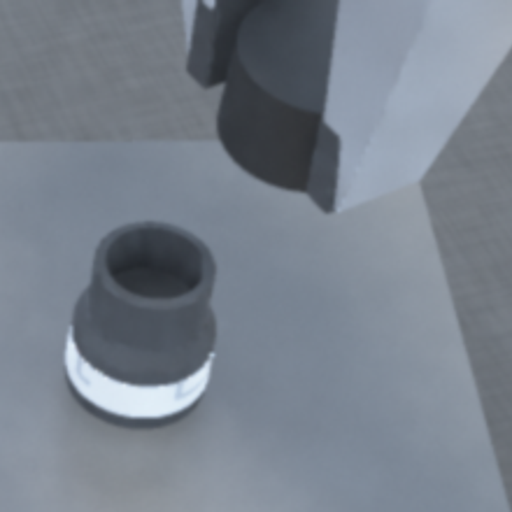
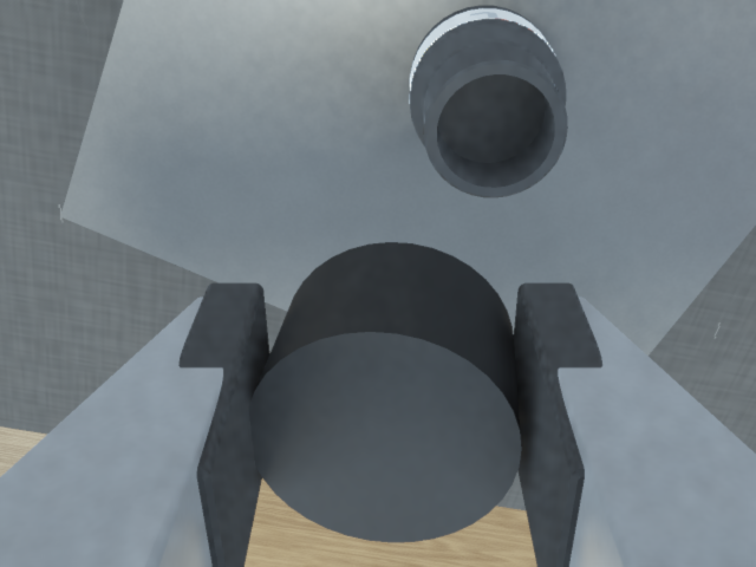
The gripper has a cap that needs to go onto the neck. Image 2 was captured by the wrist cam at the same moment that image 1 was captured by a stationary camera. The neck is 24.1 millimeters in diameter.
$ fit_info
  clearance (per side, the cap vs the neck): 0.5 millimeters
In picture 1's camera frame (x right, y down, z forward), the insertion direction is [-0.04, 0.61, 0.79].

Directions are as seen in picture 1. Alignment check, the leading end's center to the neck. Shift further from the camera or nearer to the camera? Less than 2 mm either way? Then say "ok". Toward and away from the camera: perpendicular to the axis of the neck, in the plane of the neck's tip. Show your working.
Picture 1: leading end at (298, 132), neck at (155, 262)
Picture 2: leading end at (398, 342), neck at (495, 133)
Let g be the gap along the axis, d the offset away from picture 1's camera, and s the offset to the right in picture 1
s ≈ 21.2 mm
In picture 1 it looks 27.2 mm out along the axis: 0.71 g + 0.7 d - 0.02 s = 27.2
In picture 2 it looks -19.0 mm across the axis (right is positive): 0.5 d - 0.86 s = -19.0
Solving: g = 40.4 mm, d = -1.5 mm
=> ok
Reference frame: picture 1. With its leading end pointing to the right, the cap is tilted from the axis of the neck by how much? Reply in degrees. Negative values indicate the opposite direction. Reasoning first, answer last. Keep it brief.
Leading end at (298, 132)
10 mm back along its center line: (310, 92)
If it were straight, that would be at (308, 90)
The difference has a component of 2.6 px to the right
At about 5.69 px/mm, that's 2.6 / 5.69 = 0.5 mm
Its back end leans asin(0.5 / 10) = 3° that way, so its leading end points to the left
=> -3
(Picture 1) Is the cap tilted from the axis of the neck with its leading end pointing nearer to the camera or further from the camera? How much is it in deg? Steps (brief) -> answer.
If it were straight, the cap would be seen about 49° from end-on
It's seen about 46° from end-on
Its back end leans 49 - 46 = 3° nearer to the camera, so its leading end points further from the camera
=> further, 3 degrees
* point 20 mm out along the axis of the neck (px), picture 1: (168, 188)
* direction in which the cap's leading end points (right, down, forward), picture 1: [-0.07, 0.56, 0.83]
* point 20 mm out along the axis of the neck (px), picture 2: (507, 179)
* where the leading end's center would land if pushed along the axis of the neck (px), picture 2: (403, 212)
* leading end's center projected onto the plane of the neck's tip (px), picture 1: (261, 288)
